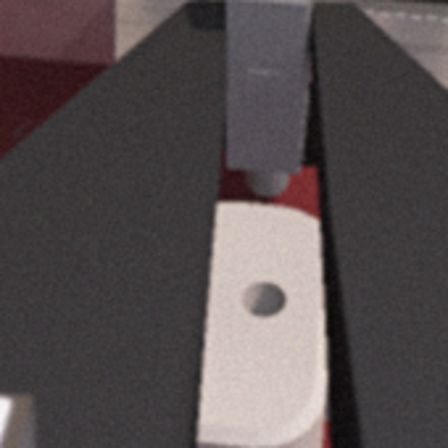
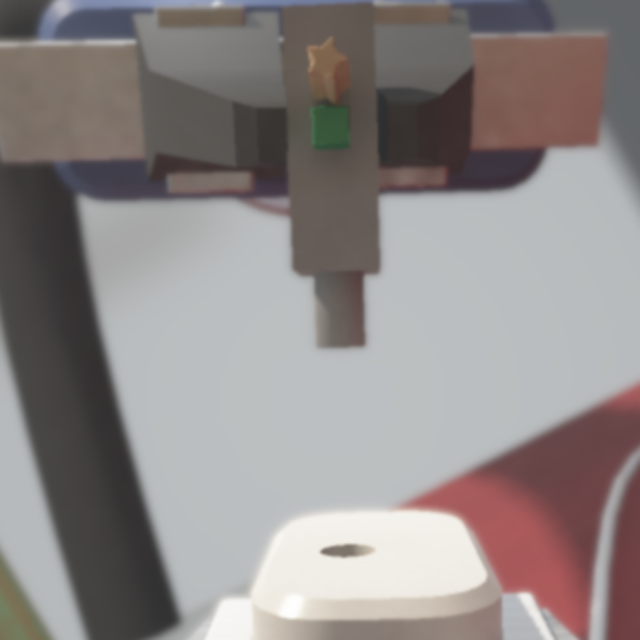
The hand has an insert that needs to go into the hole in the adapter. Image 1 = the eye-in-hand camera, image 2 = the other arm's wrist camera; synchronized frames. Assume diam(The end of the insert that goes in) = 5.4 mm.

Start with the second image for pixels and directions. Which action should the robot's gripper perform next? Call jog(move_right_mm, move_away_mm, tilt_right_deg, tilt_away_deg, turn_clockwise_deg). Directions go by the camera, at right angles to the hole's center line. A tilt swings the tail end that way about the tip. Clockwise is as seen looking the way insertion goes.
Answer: jog(0.0, 0.0, 0, 0, 0)
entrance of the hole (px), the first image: (264, 299)
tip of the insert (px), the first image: (267, 181)
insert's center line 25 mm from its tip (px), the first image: (271, 26)
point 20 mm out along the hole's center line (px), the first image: (266, 192)
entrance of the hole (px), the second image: (347, 550)
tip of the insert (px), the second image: (341, 348)
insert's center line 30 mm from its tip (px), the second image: (331, 59)
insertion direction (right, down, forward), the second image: [0.03, 1.00, 0.07]
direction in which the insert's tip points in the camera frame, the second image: [0.03, 1.00, 0.07]
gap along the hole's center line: 2.19 cm
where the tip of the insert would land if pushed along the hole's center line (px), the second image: (347, 550)
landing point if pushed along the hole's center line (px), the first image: (264, 299)
